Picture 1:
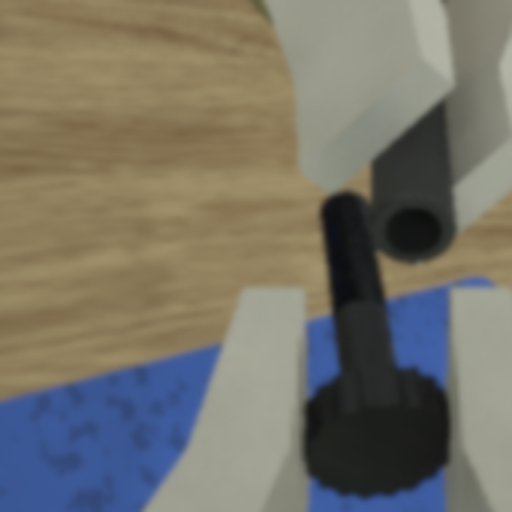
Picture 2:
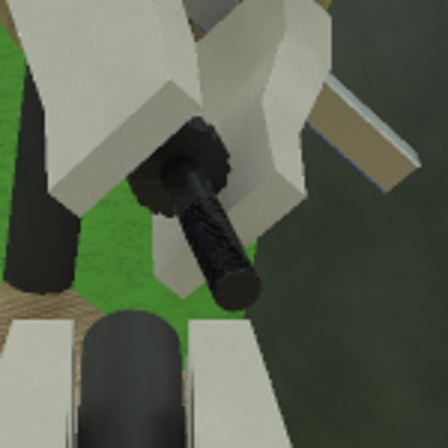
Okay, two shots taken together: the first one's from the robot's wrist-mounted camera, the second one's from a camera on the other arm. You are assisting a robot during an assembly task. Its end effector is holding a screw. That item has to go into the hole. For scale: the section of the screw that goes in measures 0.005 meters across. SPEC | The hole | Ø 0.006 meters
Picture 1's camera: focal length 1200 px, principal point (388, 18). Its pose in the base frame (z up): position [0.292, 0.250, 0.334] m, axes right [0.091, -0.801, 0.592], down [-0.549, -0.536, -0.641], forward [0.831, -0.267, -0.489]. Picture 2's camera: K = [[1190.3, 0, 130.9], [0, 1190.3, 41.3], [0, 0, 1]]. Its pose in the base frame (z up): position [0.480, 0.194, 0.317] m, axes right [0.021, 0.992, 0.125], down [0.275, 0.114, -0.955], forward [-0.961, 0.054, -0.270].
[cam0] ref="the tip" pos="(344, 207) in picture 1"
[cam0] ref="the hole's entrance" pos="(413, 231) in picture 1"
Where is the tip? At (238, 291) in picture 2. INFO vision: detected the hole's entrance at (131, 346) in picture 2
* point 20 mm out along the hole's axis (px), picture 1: (419, 366)
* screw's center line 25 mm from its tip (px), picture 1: (377, 430)
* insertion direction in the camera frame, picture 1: [-0.01, -0.44, 0.90]
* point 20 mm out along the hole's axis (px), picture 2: (131, 223)
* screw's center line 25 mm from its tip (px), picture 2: (177, 166)
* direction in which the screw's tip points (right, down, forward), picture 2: [0.20, 0.39, -0.90]
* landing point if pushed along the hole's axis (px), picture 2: (244, 339)
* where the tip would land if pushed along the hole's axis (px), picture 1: (346, 167)
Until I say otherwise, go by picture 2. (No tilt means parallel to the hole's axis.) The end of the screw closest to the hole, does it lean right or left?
It leans right.
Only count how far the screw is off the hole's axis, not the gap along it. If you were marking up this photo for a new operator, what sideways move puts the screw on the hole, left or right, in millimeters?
Left, 10.4 mm
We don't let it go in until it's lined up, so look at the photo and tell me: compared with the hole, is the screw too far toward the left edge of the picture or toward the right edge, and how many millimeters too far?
Toward the right edge, 10.4 mm
